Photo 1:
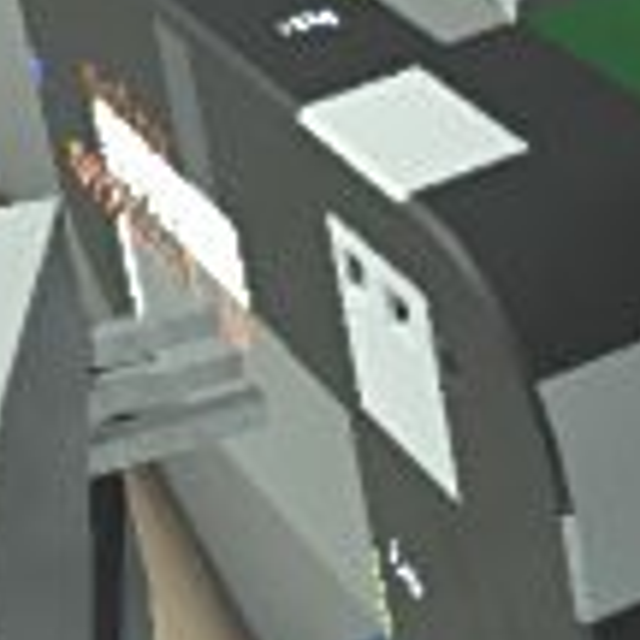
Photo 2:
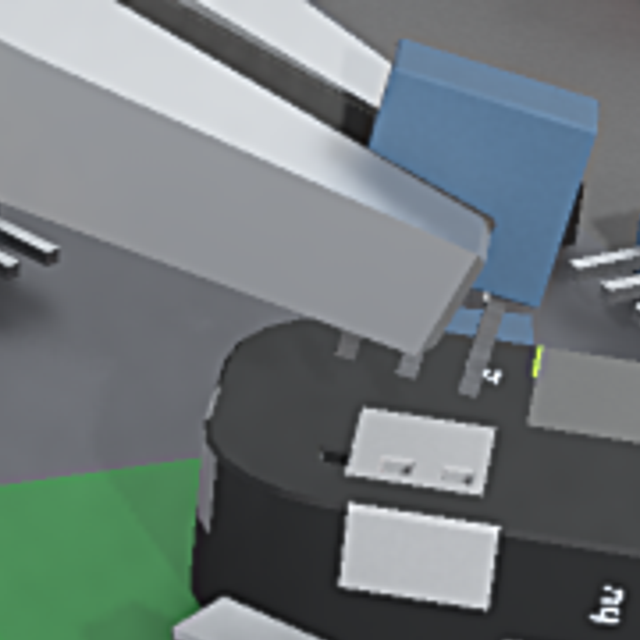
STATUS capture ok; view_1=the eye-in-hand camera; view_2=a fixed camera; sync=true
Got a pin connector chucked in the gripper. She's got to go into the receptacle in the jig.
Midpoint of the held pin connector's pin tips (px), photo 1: [239, 358]
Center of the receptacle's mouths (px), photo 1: [398, 315]
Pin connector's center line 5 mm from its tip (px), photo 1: [143, 384]
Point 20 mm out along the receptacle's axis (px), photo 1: [39, 453]
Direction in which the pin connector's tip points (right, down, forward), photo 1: [0.96, -0.23, 0.15]
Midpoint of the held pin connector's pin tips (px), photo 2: [406, 372]
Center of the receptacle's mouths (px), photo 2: [395, 465]
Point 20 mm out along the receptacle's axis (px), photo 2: [423, 239]
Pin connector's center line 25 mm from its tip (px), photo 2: [495, 92]
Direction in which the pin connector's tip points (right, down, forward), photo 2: [-0.30, 0.77, 0.56]
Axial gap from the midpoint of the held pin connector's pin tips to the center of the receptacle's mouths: 8.9 mm
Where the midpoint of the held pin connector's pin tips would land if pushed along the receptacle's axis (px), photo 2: [395, 470]
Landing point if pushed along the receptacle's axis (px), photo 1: [394, 298]

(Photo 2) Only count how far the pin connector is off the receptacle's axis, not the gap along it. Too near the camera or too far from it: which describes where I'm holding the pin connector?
Too near the camera.

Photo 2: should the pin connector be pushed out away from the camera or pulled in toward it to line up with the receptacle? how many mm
pushed out away from the camera, 1.0 mm

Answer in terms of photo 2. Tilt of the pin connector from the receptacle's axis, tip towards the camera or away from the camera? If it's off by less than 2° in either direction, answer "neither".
neither

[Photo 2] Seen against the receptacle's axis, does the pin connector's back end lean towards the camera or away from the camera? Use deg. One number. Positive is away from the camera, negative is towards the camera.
-1

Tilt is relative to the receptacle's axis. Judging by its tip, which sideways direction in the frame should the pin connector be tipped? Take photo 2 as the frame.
Right

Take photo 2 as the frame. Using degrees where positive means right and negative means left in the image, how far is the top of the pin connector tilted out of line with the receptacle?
10°
